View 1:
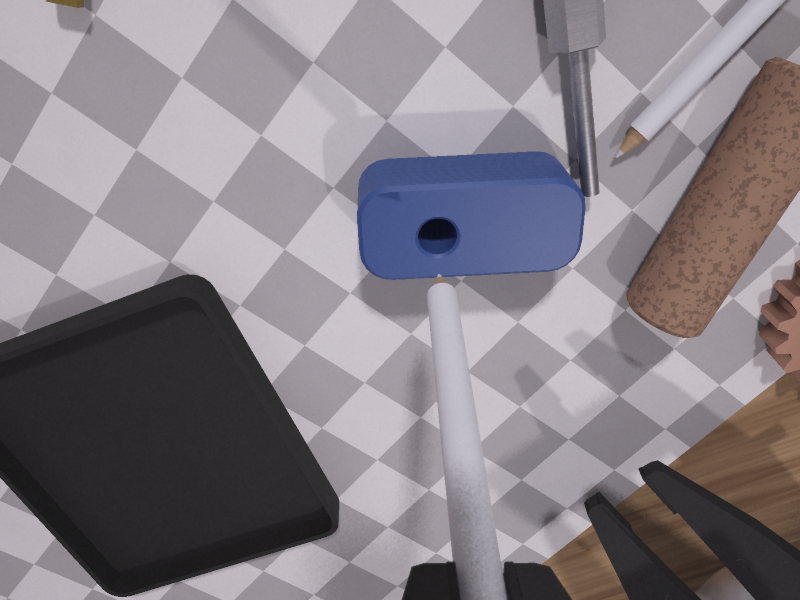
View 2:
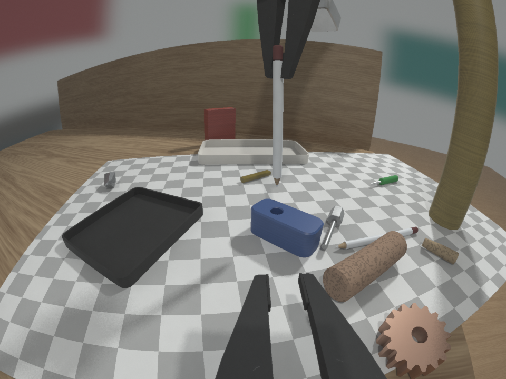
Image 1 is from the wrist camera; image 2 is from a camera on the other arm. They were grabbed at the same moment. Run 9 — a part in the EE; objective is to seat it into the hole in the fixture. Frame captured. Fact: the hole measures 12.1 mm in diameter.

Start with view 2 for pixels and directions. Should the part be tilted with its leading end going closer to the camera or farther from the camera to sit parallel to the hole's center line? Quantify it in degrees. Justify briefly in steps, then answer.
If it were straight, the part would be seen about 64° from end-on
It's seen about 62° from end-on
Its back end leans 64 - 62 = 2° closer to the camera, so its leading end points farther from the camera
Answer: closer, 2°
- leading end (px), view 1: (439, 275)
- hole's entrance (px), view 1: (437, 237)
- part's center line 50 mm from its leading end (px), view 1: (454, 395)
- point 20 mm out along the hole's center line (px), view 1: (444, 267)
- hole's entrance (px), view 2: (276, 210)
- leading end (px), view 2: (276, 187)
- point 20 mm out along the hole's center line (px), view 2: (278, 191)
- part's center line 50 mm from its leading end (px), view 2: (277, 132)
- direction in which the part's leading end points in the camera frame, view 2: [0.02, 0.87, 0.49]
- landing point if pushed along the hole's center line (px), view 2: (274, 210)
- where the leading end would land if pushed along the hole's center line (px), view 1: (432, 238)

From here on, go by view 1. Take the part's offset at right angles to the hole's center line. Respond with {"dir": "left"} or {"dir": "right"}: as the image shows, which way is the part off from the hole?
{"dir": "left"}

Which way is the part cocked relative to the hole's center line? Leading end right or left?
right
